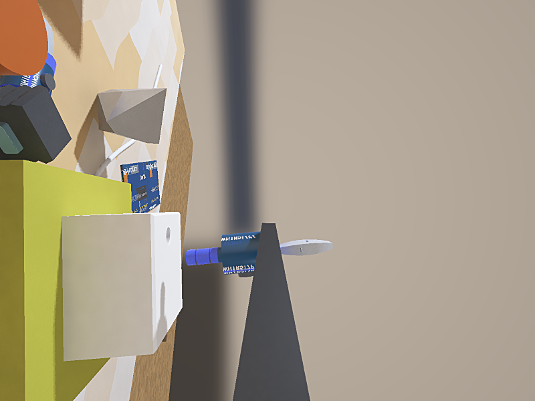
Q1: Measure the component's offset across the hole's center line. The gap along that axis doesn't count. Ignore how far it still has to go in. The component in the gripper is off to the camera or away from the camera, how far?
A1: To the camera, 9 mm.

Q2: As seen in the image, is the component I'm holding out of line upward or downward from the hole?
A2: downward

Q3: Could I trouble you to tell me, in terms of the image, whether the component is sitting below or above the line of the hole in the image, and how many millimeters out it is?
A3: Below, 11 mm

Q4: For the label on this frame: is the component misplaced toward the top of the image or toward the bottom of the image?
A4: Bottom

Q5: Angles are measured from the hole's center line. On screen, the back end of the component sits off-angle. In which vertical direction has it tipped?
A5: Up

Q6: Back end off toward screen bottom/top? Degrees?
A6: Toward screen top, 2.6°

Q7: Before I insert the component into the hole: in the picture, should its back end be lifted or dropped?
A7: Dropped
